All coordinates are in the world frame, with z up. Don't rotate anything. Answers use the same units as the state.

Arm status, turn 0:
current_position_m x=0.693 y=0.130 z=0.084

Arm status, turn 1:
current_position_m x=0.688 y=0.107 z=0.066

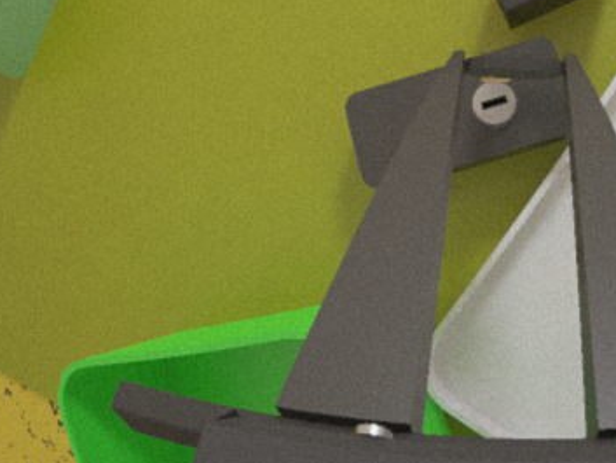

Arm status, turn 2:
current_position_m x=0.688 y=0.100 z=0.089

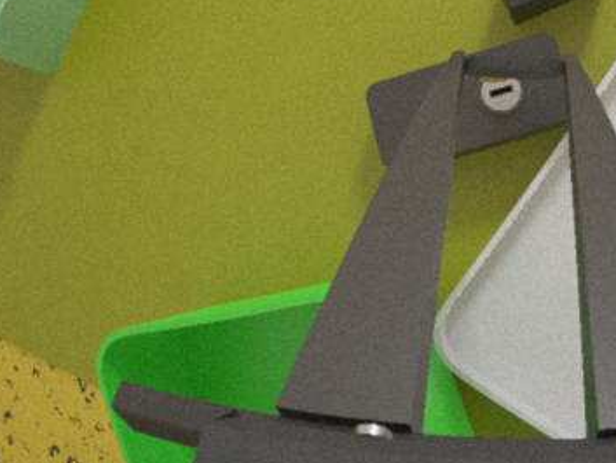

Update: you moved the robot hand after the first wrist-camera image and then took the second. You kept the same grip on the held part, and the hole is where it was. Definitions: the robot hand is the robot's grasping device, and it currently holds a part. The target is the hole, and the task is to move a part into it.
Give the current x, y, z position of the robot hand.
x=0.688 y=0.100 z=0.089
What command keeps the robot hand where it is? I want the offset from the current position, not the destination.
x=0.000 y=0.000 z=0.000
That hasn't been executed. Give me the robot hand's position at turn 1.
x=0.688 y=0.107 z=0.066
